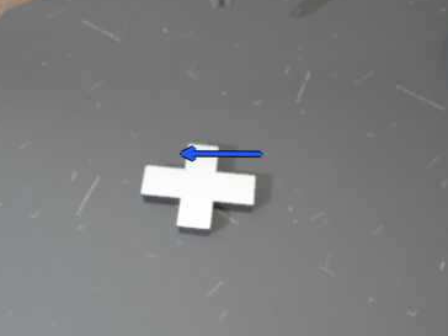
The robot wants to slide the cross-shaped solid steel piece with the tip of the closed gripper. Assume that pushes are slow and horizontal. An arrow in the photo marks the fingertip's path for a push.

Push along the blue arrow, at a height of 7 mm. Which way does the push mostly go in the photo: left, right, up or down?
left

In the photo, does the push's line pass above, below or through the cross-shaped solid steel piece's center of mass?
Above it

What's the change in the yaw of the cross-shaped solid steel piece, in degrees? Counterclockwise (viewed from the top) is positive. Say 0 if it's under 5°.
40
